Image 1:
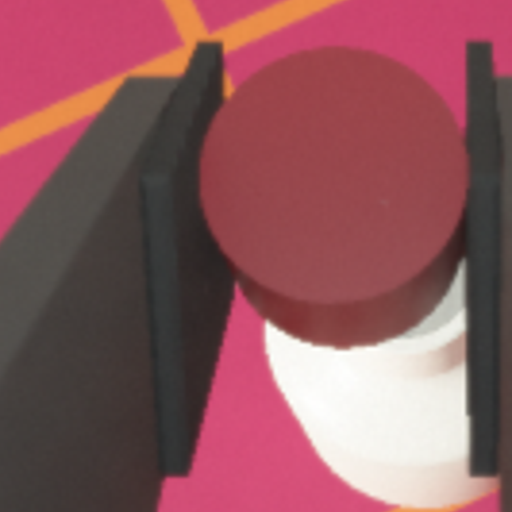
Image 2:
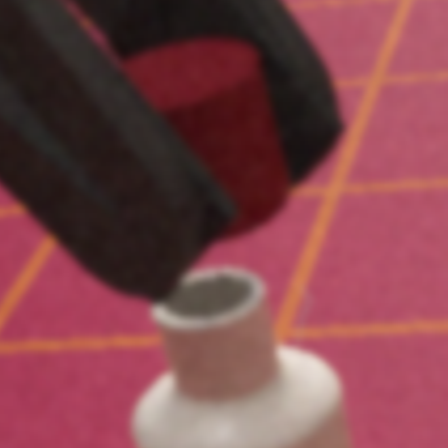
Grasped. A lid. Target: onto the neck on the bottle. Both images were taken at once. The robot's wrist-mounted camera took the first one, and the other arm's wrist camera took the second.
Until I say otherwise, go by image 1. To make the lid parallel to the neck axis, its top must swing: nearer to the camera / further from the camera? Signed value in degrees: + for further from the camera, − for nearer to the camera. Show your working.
If it were straight, the lid would be seen about 18° from end-on
It's seen about 16° from end-on
Its top leans 18 - 16 = 2° nearer to the camera, so its leading end points further from the camera
Answer: 2

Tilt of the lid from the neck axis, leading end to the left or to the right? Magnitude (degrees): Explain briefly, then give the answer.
Leading end at [346, 232]
10 mm back along its center line: [338, 194]
If it were straight, that would be at [333, 191]
The difference has a component of 3.7 px to the right
At about 14.46 px/mm, that's 3.7 / 14.46 = 0.3 mm
Its top leans asin(0.3 / 10) = 2° that way, so its leading end points to the left
Answer: 2° left

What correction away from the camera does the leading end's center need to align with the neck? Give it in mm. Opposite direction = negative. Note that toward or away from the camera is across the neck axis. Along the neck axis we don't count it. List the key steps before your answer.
Image 1: leading end at [346, 232], neck at [405, 270]
Image 2: leading end at [215, 210], neck at [208, 296]
Let g be the gap along the axis, d the offset away from image 1's camera, and s the offset to the right in image 1
s ≈ -3.7 mm
In image 1 it looks 3.6 mm out along the axis: 0.27 g + 0.96 d + 0.05 s = 3.6
In image 2 it looks 8.9 mm out along the axis: 0.9 g - 0.23 d - 0.37 s = 8.9
Solving: g = 8.7 mm, d = 1.5 mm
Answer: -1.5

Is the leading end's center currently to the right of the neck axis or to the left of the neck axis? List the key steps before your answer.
Leading end at [346, 232], neck at [405, 270]
Gap along the axis ≈ 8.7 mm
Pushed straight on, it lands at [355, 264]
Its miss has a component of 47.3 px to the left
Scale that way ≈ 12.65 px/mm
Offset = 47.3 / 12.65 = 3.7 mm
Answer: left
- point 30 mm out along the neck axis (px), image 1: [379, 142]
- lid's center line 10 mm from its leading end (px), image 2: [190, 123]
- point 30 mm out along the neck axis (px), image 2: [138, 27]
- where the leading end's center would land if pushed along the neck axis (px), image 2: [232, 281]
